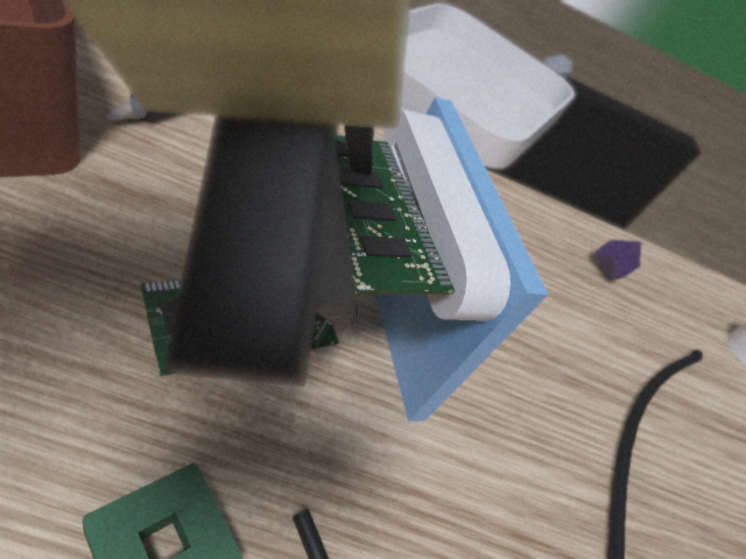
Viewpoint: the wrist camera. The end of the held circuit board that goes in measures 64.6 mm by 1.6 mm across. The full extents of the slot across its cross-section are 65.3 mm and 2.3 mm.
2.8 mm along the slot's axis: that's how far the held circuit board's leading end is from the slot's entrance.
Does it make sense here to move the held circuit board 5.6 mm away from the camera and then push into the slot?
Not yet. Swing the held circuit board's rear end 2.2° up in the image and 2.4° away from the camera, pivoting on its leading end. Then make that move, and slide it straight in.

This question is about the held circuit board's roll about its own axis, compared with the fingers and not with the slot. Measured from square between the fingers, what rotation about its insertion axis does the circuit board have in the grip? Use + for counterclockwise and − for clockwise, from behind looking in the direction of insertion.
27.2°

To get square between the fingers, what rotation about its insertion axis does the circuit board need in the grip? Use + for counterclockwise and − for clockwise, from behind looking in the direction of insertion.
-27.2°
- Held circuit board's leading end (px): (417, 209)
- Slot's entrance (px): (417, 208)
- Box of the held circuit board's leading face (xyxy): [387, 144, 454, 291]
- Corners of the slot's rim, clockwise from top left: (395, 141), (447, 286), (444, 291), (392, 147)
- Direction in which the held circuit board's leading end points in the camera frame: [0.90, 0.02, 0.43]
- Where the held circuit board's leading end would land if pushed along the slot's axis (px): (425, 210)
